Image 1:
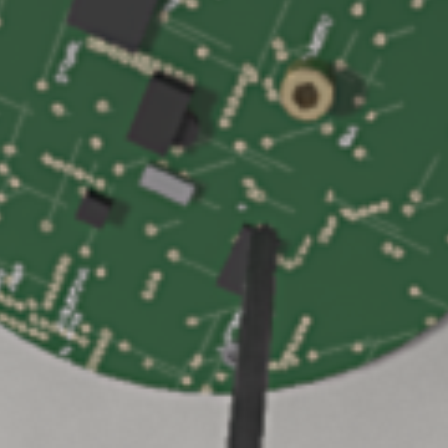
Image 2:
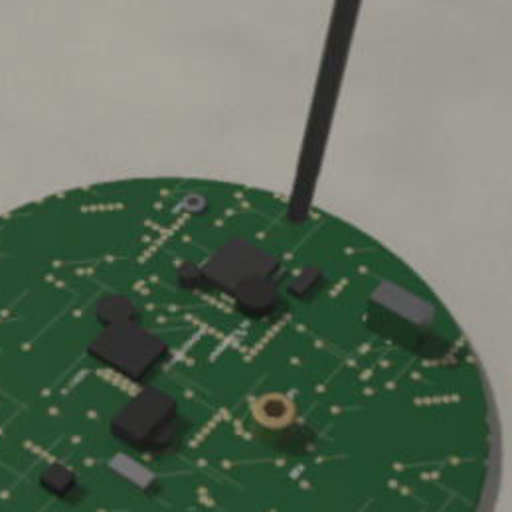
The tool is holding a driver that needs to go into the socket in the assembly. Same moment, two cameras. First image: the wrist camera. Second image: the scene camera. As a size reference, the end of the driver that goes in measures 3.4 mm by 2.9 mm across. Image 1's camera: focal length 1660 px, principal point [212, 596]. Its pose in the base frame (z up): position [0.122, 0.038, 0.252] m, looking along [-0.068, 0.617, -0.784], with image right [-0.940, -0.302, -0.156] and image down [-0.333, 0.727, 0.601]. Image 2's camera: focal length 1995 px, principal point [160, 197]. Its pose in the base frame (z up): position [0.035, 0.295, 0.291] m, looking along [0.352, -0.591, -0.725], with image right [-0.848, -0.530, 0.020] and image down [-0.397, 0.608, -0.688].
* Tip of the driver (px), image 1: [264, 235]
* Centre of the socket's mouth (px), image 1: [306, 96]
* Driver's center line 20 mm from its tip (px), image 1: [255, 329]
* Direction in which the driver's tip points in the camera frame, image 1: [0.07, -0.64, 0.77]
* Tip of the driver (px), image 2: [297, 216]
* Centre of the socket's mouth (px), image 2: [274, 408]
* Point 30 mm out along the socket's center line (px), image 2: [287, 283]
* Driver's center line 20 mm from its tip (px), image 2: [319, 122]
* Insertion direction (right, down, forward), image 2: [-0.02, 0.69, 0.73]
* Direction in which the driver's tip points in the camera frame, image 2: [-0.10, 0.64, 0.76]
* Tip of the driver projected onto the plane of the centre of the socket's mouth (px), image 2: [277, 405]
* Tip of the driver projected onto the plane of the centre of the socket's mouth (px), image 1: [308, 91]

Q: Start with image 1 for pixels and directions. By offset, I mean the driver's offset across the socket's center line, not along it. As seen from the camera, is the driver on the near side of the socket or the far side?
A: near

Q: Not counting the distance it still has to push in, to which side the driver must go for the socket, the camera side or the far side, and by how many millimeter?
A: To the far side, 0.7 mm.

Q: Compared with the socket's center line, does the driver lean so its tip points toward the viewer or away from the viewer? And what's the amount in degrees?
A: 0.9° toward

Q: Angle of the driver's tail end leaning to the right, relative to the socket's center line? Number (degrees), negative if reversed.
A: 5.5

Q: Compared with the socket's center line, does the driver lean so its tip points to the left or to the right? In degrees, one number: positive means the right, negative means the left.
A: -5.5

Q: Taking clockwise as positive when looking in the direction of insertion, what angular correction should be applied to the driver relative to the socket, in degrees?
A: 16.3°

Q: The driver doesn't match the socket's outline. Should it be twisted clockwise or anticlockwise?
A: clockwise
